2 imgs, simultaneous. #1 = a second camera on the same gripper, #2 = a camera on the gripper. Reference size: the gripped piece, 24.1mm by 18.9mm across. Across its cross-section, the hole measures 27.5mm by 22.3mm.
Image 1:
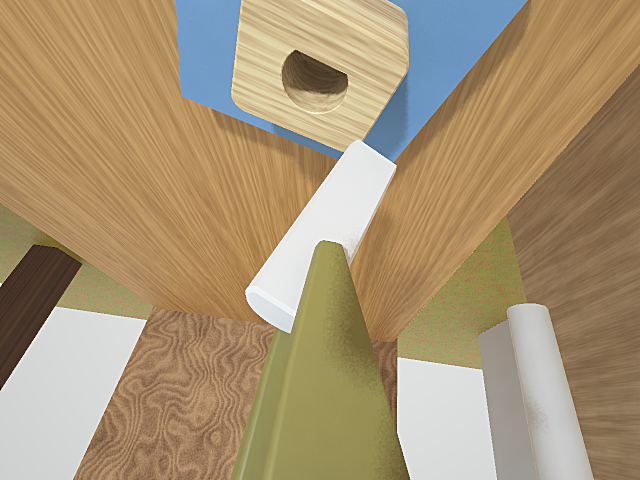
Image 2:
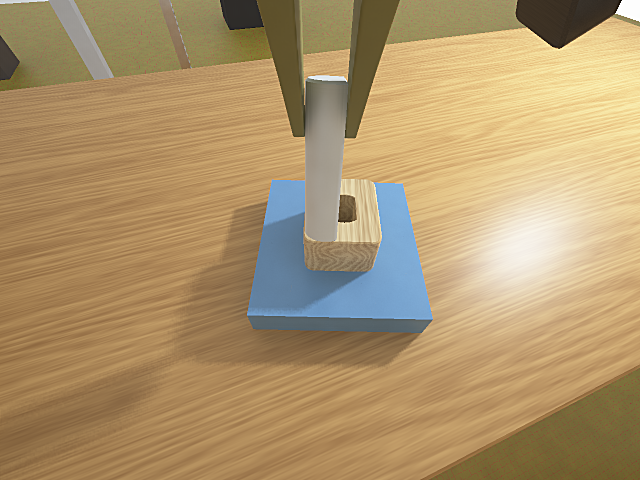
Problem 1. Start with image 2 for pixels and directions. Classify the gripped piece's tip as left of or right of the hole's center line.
Left

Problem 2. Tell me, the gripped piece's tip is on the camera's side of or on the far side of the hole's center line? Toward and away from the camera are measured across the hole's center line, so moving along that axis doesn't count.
Camera's side

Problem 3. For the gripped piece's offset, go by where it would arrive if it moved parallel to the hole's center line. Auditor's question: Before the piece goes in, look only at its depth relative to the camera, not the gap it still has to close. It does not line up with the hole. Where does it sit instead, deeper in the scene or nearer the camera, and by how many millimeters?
Nearer the camera, 35.6 mm

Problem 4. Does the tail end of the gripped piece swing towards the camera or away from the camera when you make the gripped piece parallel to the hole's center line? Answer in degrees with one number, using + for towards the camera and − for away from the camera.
18
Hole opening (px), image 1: x=314, y=83
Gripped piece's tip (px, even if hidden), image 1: x=370, y=161
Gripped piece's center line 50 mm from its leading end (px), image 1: x=324, y=238
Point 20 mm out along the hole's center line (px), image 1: x=306, y=112
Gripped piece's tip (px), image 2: x=324, y=232
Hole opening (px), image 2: x=343, y=207
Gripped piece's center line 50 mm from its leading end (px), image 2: x=328, y=149
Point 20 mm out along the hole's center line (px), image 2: x=346, y=187
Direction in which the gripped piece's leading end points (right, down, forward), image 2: [-0.04, 0.82, 0.57]
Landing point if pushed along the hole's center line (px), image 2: x=324, y=246
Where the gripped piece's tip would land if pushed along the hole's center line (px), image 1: x=372, y=140

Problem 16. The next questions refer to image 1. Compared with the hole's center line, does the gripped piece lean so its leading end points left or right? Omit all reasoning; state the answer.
Right
